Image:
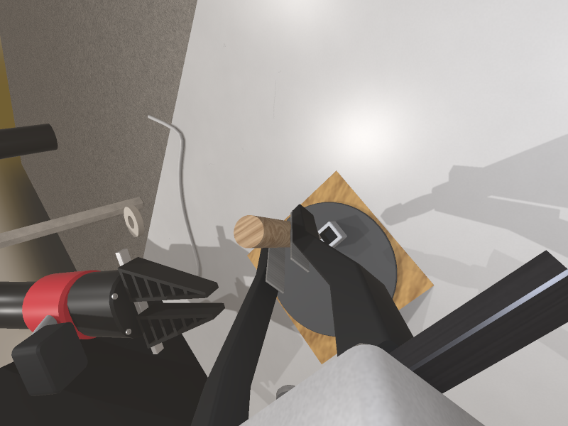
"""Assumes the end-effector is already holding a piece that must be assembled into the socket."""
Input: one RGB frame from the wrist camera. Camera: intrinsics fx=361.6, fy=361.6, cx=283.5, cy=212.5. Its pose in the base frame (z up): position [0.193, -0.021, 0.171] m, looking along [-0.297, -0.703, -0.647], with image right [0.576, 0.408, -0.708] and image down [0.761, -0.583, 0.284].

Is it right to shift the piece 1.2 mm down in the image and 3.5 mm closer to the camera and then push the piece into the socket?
Not yet. Tilt the piece's tail end 4° down in the image and 6° farther from the camera, pivoting on its tip. Turn it 9° counterclockwise, as seen from its tail end. Then make that move, and push it straight in.
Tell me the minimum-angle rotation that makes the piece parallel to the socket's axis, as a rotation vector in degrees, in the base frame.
[7, 0, 0]
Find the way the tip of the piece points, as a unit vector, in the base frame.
[0.00, -0.54, -0.84]
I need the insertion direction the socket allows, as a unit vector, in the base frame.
[0.00, -0.44, -0.90]
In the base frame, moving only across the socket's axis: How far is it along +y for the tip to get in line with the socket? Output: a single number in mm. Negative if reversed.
2.2
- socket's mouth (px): [328, 235]
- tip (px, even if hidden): [313, 236]
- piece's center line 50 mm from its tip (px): [278, 233]
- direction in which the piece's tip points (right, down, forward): [0.37, 0.08, 0.92]
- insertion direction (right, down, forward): [0.46, 0.00, 0.89]
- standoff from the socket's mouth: 12.9 mm
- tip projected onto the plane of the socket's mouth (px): [322, 234]
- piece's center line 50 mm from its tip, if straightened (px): [268, 242]
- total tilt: 7°
